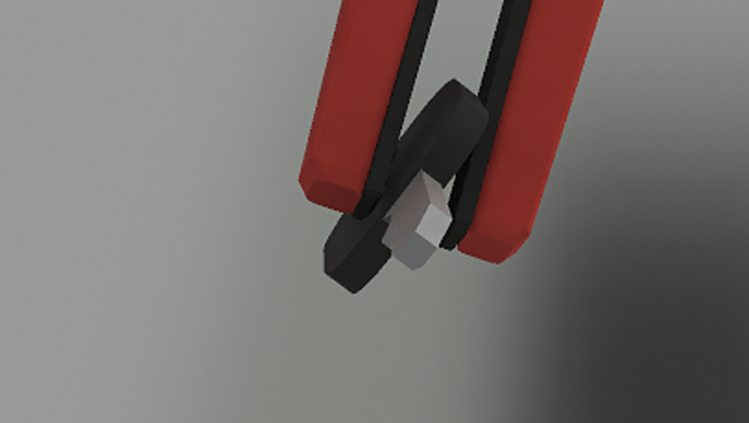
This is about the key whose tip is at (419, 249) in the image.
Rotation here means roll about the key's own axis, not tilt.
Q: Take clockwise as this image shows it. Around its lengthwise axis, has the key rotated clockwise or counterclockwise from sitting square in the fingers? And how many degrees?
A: Clockwise, 18°
